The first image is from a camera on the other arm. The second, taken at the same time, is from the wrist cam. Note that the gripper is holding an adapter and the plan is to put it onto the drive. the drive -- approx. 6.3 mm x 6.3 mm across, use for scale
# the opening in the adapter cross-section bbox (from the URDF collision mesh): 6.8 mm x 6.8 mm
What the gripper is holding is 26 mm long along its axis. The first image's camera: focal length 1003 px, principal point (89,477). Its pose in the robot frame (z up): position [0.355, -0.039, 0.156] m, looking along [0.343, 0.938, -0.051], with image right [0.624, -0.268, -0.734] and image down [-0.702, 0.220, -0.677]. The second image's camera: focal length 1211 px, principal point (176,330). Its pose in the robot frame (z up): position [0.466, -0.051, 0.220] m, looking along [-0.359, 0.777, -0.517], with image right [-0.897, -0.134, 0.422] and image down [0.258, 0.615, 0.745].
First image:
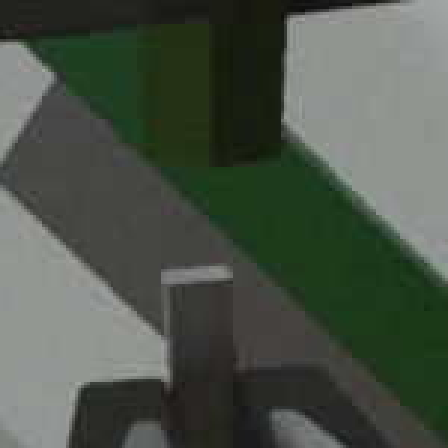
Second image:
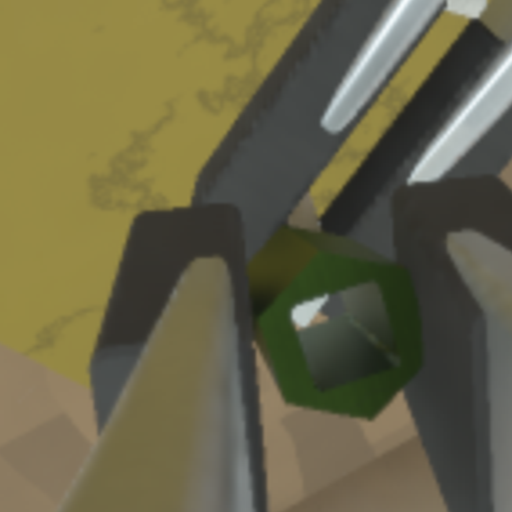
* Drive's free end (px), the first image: (195,274)
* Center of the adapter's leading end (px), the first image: (212,149)
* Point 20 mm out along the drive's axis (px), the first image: (183,46)
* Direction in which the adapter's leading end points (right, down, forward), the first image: [0.06, 0.85, 0.53]
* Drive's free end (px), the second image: (297,288)
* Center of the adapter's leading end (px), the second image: (303,291)
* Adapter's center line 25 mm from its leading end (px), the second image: (344,334)
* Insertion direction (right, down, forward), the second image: [0.04, -0.32, 0.95]
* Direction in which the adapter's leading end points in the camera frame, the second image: [-0.02, -0.16, 0.99]
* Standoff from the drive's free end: 11.3 mm
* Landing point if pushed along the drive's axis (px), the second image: (296,259)
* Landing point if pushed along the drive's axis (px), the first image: (219,277)
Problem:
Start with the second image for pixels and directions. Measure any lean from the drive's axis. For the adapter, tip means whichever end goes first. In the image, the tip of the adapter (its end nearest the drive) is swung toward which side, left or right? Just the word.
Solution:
left
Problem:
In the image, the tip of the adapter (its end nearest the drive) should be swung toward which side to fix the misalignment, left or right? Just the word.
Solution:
right
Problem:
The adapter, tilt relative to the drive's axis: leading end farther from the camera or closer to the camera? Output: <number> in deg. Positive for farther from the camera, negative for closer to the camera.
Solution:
8
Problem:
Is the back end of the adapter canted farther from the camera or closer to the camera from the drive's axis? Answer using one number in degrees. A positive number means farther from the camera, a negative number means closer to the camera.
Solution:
-8
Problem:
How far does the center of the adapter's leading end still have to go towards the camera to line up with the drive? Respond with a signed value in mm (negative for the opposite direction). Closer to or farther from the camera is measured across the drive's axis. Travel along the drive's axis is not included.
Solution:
-3.1
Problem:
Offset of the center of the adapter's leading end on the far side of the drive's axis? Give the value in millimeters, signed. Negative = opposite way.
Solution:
-3.1
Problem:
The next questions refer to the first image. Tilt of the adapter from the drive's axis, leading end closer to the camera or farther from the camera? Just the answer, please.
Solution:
Farther
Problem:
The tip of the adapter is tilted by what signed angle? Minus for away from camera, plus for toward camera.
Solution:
-9°
